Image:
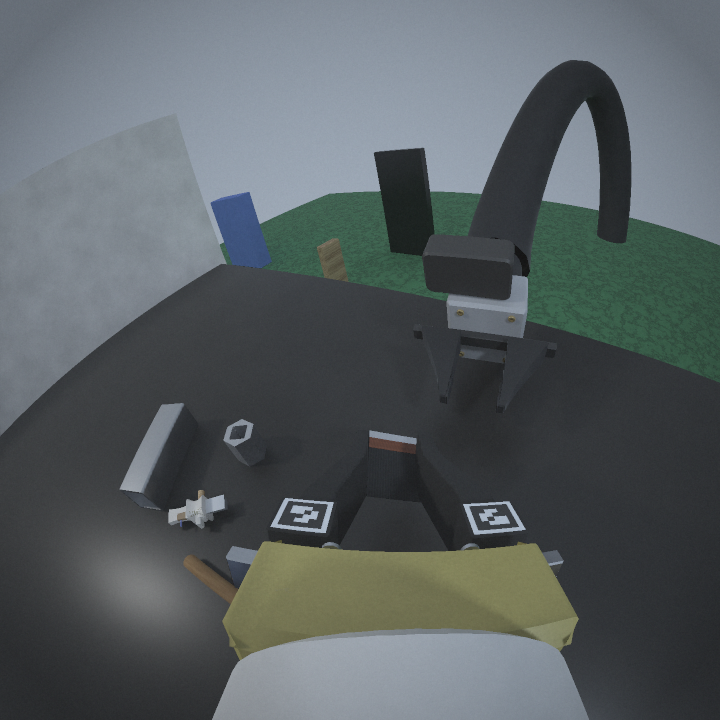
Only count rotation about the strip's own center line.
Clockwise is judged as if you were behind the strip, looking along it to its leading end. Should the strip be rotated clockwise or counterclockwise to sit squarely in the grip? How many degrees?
15 degrees counterclockwise

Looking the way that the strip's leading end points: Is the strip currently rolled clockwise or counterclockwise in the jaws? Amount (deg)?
15 degrees clockwise
